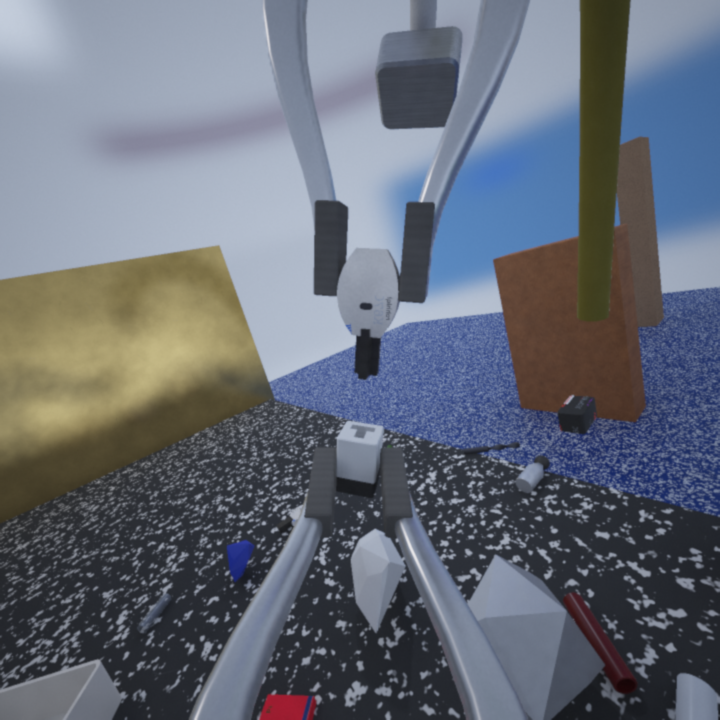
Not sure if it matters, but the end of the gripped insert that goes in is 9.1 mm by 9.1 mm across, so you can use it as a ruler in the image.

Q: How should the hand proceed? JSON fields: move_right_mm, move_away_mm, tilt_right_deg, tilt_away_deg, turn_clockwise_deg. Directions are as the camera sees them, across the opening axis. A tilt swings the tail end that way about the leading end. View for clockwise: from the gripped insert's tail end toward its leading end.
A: {"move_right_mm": 0.0, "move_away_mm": 0.0, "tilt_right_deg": 0, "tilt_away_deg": 0, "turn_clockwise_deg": 0}
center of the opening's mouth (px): x=361, y=431
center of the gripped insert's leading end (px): x=364, y=376
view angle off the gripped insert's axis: 71°
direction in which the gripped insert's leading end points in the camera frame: [-0.05, 0.96, 0.28]
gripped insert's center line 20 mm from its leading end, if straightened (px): x=368, y=323
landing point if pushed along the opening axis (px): x=361, y=431
